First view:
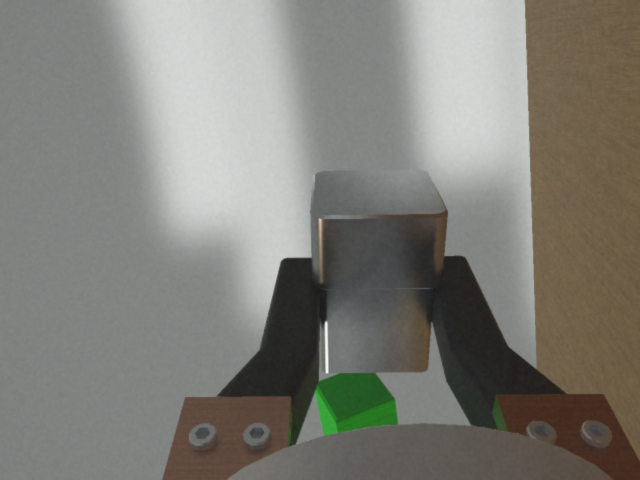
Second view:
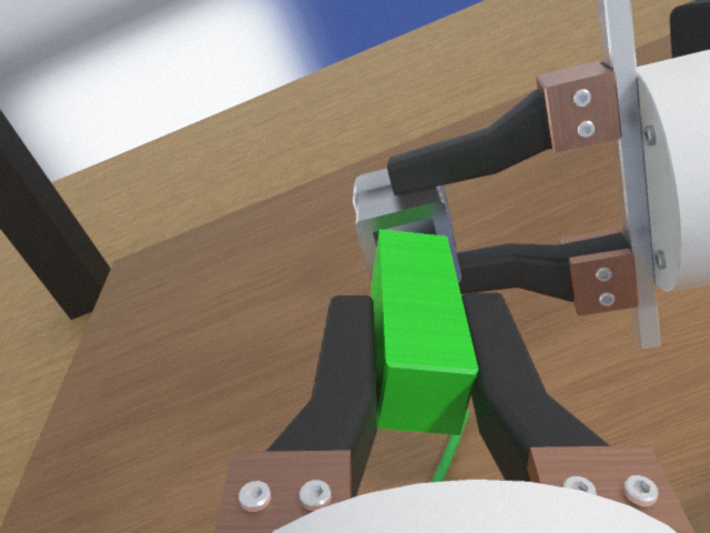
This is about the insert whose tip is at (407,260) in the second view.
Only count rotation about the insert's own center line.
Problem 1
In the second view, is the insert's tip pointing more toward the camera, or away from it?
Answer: Away

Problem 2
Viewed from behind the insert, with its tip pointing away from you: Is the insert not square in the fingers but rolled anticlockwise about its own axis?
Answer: No

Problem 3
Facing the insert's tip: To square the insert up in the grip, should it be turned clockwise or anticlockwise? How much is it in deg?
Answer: Clockwise, 8°
